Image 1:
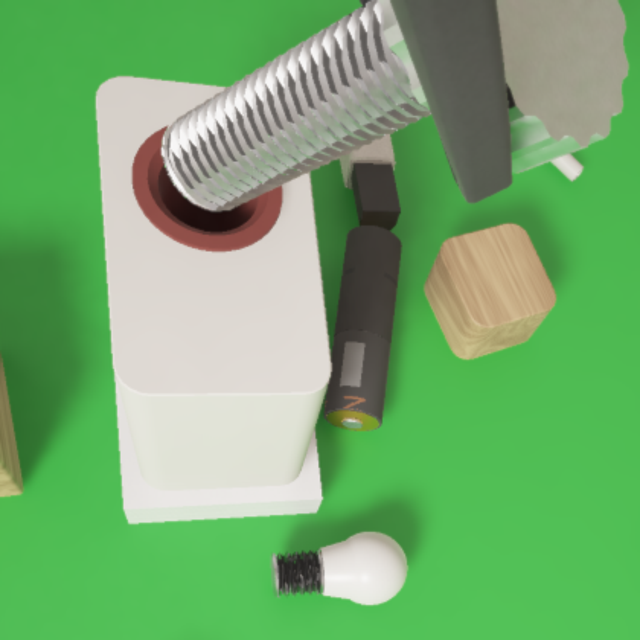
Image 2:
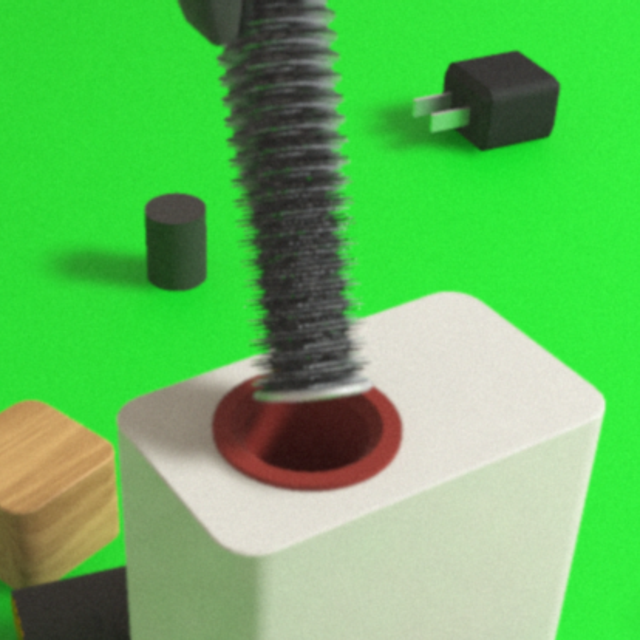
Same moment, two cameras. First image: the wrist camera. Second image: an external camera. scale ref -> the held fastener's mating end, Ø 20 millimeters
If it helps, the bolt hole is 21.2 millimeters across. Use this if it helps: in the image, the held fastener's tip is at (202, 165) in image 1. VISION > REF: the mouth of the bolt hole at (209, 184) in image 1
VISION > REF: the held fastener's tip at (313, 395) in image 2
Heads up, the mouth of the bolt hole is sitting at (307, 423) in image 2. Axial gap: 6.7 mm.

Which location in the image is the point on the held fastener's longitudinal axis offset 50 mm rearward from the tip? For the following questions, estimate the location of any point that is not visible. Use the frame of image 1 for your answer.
(358, 82)
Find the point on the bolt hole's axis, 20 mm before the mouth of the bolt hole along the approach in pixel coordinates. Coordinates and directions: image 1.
(208, 125)
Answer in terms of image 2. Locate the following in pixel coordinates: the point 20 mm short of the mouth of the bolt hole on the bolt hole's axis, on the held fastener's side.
(311, 322)
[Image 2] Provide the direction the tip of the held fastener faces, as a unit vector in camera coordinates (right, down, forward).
[0.11, 0.99, 0.11]
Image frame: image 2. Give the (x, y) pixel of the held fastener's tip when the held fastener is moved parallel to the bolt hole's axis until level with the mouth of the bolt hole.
(311, 427)
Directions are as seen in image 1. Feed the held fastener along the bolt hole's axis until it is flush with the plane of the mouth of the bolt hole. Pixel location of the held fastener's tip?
(203, 184)
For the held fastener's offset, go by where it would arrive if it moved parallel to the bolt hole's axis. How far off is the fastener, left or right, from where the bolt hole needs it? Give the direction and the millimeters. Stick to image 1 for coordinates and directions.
1.3 mm left
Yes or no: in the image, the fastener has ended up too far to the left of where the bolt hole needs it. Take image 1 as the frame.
Yes
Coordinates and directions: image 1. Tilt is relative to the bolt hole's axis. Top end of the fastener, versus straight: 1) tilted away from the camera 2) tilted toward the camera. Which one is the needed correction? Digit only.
1
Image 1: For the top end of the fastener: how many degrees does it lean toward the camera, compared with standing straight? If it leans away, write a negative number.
+10°
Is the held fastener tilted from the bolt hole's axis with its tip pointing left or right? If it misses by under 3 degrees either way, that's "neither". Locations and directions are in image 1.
Left
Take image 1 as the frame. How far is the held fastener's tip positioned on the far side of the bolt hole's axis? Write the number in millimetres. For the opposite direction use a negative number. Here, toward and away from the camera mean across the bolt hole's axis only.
-0.2
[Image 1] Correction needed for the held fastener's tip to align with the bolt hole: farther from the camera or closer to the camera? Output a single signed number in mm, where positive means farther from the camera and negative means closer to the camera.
+0.2
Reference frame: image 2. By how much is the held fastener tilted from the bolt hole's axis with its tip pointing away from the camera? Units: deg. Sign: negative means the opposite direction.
-33
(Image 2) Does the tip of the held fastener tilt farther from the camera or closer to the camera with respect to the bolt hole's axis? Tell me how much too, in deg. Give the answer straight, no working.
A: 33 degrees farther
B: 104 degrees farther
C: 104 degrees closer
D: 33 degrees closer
D
